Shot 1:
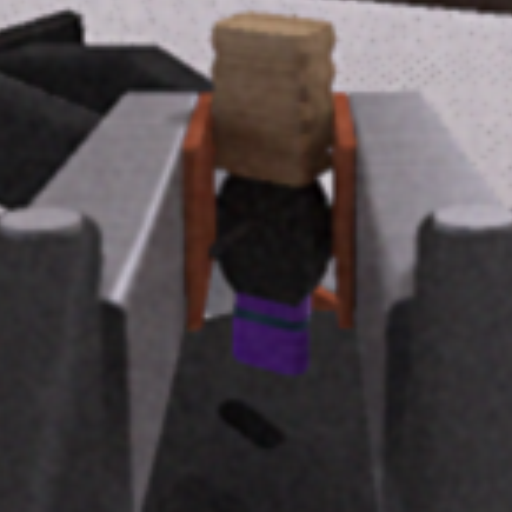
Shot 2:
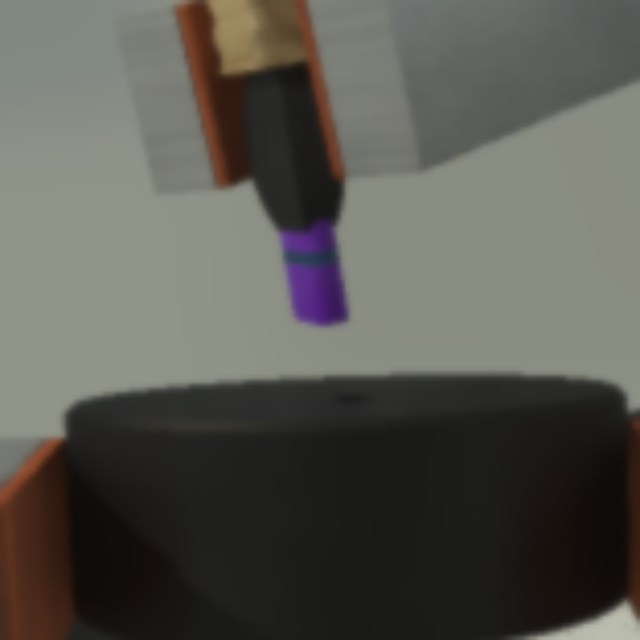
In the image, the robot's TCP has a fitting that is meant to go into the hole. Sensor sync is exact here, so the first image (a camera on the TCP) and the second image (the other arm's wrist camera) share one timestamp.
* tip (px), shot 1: (270, 363)
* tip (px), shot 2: (321, 319)
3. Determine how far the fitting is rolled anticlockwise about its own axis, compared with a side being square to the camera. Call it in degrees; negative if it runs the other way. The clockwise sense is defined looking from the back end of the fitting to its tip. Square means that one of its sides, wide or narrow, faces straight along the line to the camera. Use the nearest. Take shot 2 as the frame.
19
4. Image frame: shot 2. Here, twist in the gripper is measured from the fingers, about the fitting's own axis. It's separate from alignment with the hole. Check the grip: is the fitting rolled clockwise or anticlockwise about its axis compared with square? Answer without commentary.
clockwise
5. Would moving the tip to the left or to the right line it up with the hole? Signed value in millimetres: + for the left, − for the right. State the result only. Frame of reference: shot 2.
-2.5
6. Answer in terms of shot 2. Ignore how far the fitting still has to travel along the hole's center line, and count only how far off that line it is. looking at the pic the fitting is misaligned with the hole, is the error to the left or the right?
to the left
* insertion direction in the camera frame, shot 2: [0.04, 1.00, 0.04]
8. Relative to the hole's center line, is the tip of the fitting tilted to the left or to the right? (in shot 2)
right
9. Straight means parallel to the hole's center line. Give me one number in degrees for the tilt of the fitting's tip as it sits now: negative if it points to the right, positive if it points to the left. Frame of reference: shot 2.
-7°
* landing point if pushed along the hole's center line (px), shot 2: (324, 398)
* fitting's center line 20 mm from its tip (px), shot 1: (272, 167)
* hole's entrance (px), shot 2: (356, 397)
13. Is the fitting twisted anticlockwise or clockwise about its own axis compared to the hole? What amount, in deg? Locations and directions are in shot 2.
anticlockwise, 22°
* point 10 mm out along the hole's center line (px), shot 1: (248, 341)
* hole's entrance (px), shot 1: (250, 423)
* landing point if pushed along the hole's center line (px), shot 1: (271, 413)
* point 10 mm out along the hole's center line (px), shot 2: (352, 269)
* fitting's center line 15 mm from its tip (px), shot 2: (289, 130)
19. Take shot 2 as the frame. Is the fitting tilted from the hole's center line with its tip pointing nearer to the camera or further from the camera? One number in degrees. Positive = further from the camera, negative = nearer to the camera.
7
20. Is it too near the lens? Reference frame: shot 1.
No
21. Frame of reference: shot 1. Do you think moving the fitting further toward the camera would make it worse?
No
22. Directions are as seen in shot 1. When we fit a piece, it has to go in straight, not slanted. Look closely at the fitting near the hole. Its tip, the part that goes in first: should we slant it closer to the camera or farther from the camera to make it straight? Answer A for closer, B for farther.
B
